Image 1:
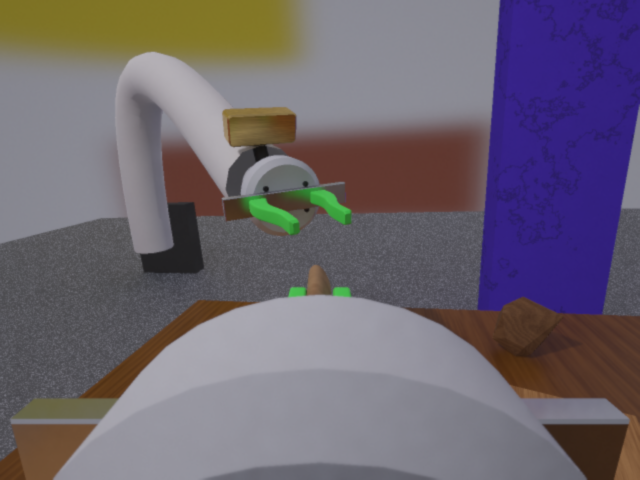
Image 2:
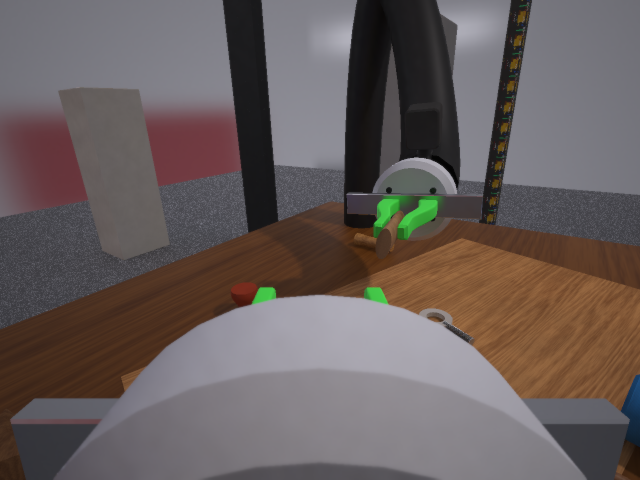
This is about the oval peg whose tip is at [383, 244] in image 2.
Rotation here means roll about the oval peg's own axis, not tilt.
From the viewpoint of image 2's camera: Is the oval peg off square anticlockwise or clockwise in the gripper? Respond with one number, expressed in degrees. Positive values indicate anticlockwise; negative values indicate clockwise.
-12.5
